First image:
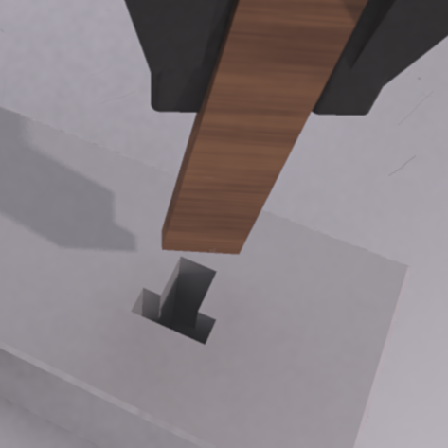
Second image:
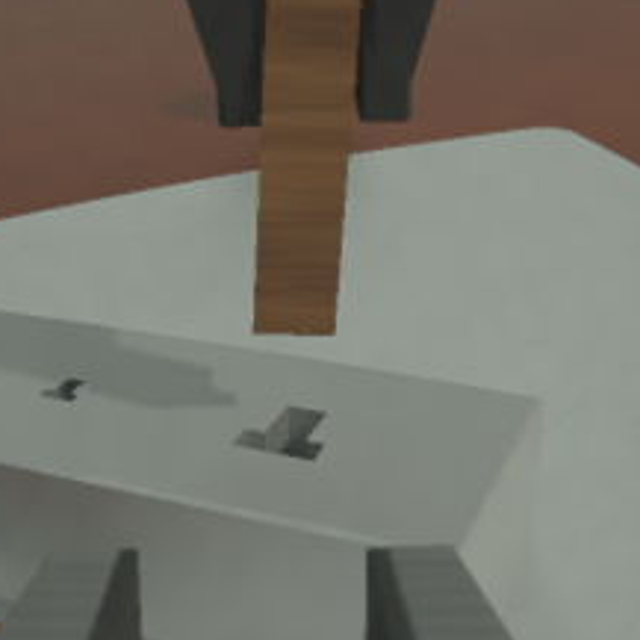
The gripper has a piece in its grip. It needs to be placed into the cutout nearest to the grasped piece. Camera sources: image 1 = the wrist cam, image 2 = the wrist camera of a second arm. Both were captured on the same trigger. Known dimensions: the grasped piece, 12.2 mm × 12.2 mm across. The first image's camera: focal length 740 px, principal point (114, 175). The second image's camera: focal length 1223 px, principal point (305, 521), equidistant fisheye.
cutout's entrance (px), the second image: (289, 430)
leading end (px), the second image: (292, 315)

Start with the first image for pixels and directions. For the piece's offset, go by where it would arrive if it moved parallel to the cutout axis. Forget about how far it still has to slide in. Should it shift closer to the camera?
Yes
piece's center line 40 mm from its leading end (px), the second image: (307, 64)

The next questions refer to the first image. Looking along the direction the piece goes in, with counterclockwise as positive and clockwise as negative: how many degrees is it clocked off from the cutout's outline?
25°

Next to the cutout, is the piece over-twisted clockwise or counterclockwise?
counterclockwise
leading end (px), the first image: (198, 218)
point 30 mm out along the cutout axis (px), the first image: (198, 200)

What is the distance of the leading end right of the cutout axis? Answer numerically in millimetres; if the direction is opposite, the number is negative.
0.5
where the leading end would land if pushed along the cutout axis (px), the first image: (190, 270)

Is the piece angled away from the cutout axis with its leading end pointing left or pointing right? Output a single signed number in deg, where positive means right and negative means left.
-6

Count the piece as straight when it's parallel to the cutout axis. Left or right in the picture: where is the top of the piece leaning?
Right

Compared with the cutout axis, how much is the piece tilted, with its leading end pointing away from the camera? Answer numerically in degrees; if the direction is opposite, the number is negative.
2

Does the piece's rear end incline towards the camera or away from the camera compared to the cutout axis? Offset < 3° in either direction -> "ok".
ok
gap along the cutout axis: 17.5 mm
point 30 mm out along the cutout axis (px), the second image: (279, 253)
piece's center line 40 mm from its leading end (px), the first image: (262, 47)
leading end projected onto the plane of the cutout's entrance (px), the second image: (298, 414)
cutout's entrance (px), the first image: (183, 294)
